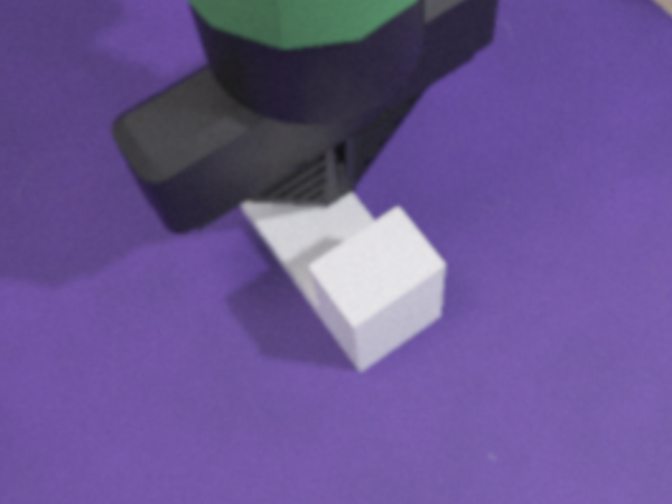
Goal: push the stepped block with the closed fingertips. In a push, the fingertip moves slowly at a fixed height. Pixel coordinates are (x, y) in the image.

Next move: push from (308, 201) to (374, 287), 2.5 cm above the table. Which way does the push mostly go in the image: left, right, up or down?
down

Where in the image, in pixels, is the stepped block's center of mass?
(359, 273)

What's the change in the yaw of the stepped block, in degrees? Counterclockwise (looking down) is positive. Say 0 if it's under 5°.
0
